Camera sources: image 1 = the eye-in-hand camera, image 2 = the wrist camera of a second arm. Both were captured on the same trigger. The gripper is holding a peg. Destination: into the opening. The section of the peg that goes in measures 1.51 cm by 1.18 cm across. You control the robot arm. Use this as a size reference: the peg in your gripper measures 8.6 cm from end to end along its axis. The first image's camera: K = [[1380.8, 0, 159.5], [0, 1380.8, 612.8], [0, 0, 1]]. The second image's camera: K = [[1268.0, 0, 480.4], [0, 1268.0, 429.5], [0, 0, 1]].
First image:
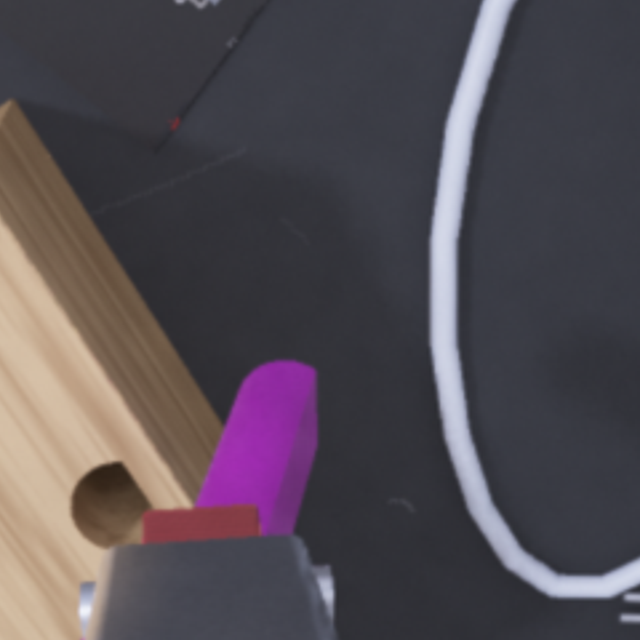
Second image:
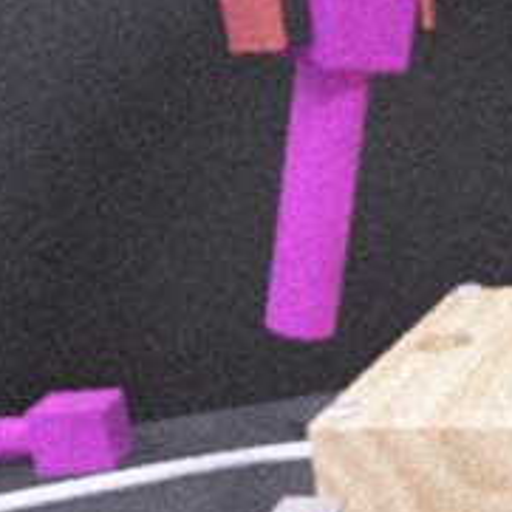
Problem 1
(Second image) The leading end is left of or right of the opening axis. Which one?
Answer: left
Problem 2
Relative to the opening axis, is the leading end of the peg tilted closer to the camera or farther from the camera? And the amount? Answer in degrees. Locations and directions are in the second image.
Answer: farther, 6 degrees
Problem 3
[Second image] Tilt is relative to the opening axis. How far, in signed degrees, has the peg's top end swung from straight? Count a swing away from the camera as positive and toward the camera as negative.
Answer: -6°
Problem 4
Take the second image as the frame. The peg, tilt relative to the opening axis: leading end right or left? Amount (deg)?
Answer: left, 15 degrees
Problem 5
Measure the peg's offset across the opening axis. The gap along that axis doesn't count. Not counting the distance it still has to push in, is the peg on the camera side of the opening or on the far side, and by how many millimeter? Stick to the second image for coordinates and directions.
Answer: On the far side, 9 mm.
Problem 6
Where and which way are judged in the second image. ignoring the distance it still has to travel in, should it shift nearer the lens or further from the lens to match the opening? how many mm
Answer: nearer the lens, 9 mm
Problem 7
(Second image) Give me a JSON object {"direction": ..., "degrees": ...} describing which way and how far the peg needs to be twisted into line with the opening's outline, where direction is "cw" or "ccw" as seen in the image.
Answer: {"direction": "ccw", "degrees": 28}
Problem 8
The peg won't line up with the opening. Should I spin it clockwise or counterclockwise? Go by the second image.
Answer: Spin it 28° counterclockwise.
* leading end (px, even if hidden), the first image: (288, 403)
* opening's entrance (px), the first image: (119, 507)
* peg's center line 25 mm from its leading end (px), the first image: (259, 494)
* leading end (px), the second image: (299, 329)
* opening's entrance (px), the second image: (439, 342)
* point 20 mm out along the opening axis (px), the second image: (429, 254)
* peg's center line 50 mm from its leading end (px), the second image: (328, 109)
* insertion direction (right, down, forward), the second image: [0.10, 0.94, 0.33]
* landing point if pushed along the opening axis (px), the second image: (302, 349)
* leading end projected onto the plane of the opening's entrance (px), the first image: (286, 392)
